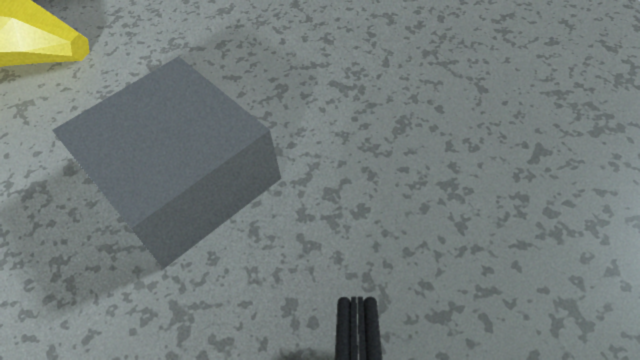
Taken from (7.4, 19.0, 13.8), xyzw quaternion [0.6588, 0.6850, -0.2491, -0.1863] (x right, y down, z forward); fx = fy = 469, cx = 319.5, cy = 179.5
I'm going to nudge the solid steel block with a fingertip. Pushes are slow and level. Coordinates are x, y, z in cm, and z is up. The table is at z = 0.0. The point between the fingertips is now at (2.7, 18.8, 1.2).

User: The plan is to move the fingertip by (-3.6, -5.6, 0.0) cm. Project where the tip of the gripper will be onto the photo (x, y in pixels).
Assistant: (190, 198)

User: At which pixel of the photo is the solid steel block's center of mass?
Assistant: (171, 155)

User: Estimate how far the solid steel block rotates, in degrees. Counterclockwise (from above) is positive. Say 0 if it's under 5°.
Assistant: -9
